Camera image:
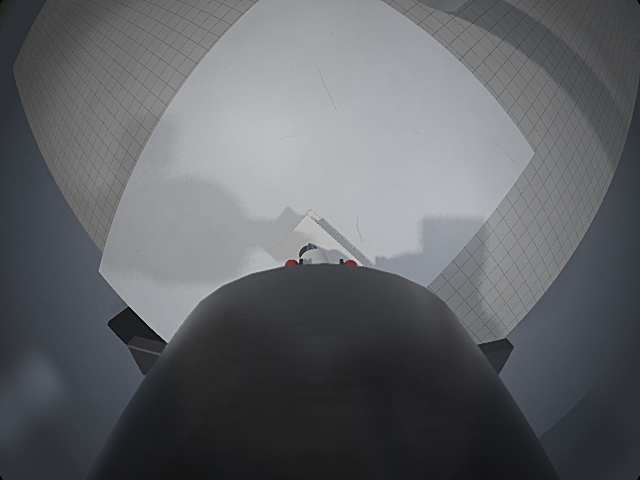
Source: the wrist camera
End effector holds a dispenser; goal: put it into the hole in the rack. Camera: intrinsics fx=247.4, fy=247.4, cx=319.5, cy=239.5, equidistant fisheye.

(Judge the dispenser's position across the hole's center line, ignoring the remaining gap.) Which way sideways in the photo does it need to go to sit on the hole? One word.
right
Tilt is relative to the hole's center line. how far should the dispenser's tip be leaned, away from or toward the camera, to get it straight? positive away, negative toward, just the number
+4°
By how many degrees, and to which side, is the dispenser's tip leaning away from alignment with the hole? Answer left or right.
14 degrees, left
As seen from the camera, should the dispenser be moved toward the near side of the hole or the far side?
far
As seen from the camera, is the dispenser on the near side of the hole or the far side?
near
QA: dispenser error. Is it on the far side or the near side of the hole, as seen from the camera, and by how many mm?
Near side, 8.1 mm
